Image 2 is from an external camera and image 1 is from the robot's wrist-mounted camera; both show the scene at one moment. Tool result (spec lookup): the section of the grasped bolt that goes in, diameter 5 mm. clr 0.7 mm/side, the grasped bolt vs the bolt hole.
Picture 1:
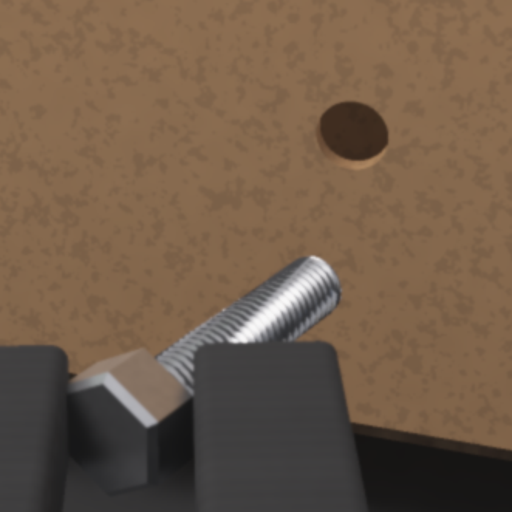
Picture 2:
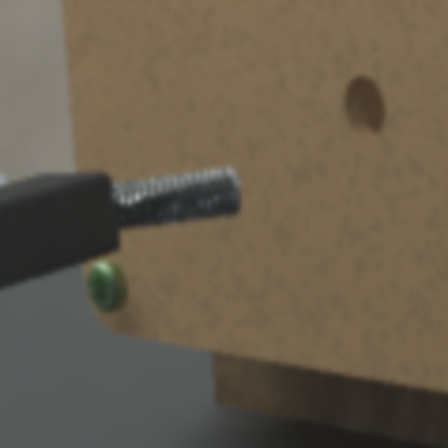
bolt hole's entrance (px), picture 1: (352, 135)
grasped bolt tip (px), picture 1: (315, 284)
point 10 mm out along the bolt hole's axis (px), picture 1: (334, 179)
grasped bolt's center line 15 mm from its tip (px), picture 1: (209, 362)
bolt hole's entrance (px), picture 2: (364, 106)
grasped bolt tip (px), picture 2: (234, 192)
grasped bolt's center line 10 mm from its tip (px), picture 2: (135, 204)
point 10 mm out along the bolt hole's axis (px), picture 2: (288, 121)
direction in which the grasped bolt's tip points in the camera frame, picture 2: [0.91, -0.09, 0.41]
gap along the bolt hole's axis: 17.5 mm
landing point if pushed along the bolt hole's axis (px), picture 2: (369, 163)
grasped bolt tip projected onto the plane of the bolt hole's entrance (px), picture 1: (348, 196)
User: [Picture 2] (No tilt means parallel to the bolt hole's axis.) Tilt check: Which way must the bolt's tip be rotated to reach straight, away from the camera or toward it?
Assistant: The tip must be rotated 20° away from the camera.
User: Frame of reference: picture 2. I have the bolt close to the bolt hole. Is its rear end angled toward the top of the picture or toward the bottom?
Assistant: Top
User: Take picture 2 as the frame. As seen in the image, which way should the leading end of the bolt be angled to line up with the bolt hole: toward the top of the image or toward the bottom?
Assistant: top
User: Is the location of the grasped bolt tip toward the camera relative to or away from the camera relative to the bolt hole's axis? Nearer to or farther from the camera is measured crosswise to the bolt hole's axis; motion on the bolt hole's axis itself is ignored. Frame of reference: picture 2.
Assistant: away
